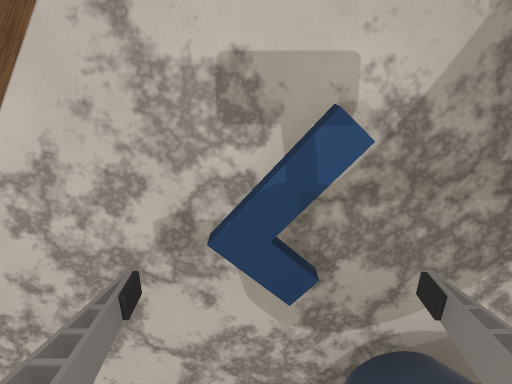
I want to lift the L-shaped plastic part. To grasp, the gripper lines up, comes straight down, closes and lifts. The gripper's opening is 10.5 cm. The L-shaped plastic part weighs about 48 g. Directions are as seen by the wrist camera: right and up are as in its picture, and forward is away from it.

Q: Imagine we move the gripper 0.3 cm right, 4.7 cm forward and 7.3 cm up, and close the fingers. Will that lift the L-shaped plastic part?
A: No

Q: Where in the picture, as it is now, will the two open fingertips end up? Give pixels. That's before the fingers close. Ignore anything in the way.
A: [179, 118] and [377, 119]
